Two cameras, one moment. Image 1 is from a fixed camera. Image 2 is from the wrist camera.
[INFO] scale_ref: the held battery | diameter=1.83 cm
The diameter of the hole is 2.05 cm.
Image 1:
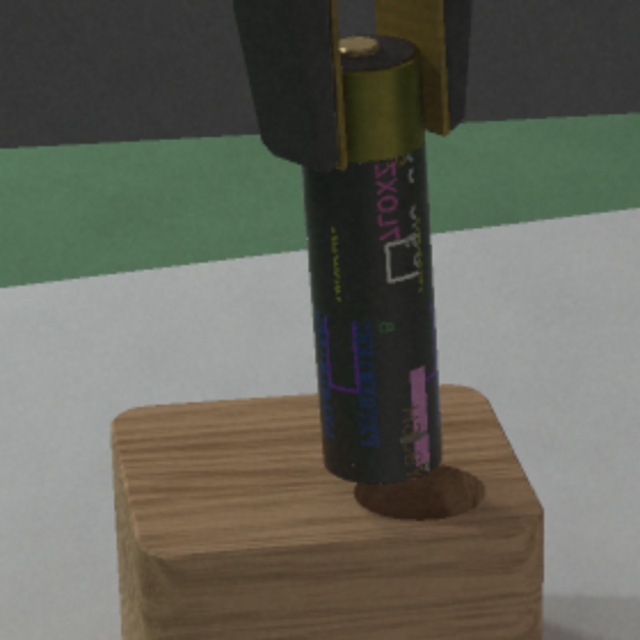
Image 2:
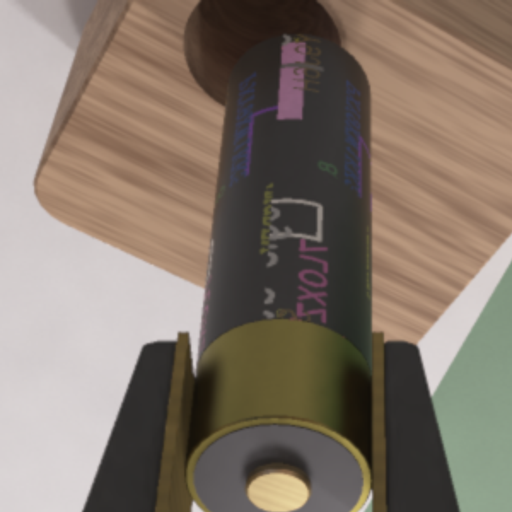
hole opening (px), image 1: (419, 491)
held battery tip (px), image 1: (383, 460)
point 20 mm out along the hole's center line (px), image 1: (419, 373)
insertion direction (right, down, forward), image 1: [-0.04, 0.89, 0.45]
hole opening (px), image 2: (262, 50)
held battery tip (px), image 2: (299, 94)
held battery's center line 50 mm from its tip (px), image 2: (284, 373)
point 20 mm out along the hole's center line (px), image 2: (247, 139)
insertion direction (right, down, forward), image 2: [0.04, -0.70, 0.71]
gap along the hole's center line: 6 mm
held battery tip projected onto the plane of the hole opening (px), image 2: (302, 69)
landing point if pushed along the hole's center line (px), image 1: (383, 495)
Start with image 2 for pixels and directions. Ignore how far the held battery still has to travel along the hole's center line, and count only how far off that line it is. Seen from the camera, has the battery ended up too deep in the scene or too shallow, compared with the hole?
Too deep
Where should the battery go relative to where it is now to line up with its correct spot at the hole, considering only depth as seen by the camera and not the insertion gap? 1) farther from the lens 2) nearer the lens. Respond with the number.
2
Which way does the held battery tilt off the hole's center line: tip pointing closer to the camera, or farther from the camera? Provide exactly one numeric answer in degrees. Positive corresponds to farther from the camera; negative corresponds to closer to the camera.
-1
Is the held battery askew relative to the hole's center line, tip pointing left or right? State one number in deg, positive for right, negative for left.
-3
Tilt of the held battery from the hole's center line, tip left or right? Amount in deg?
left, 3 degrees
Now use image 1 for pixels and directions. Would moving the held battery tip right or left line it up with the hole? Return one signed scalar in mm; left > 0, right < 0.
-6
